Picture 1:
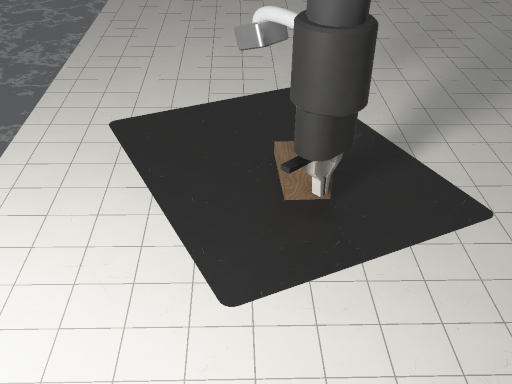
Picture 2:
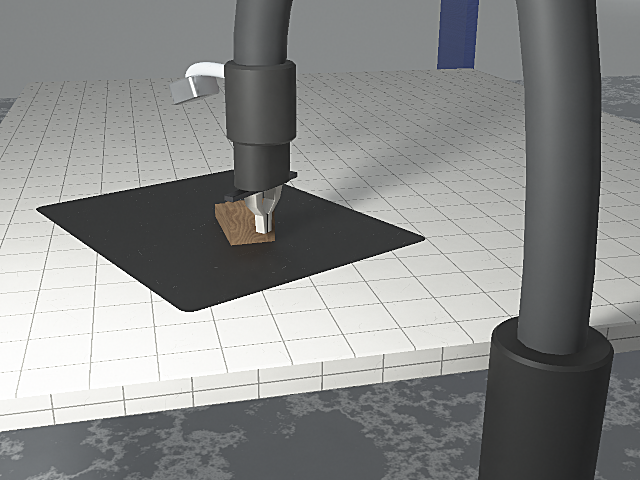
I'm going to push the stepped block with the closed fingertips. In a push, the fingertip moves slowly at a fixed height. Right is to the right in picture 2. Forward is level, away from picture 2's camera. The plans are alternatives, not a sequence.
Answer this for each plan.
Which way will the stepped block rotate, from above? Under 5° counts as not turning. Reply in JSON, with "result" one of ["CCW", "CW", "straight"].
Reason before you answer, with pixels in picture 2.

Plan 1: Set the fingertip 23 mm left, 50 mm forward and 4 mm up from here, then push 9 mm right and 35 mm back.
Center of mass: (245, 219)
Path: (246, 212) to (251, 222)
Looking along the push, its line passes 1 mm left of the center of mass.
That leaves almost no lever to turn it.
Answer: {"result": "straight"}

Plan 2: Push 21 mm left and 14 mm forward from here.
Center of mass: (245, 219)
Path: (263, 231) to (244, 226)
Looking along the push, its line passes 27 mm left of the center of mass.
Pushing on the left turns it clockwise.
Answer: {"result": "CW"}

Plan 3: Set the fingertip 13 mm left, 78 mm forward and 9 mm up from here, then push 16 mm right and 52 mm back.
Center of mass: (245, 219)
Path: (257, 200) to (268, 214)
Looking along the push, its line passes 19 mm left of the center of mass.
Pushing on the left turns it clockwise.
Answer: {"result": "CW"}
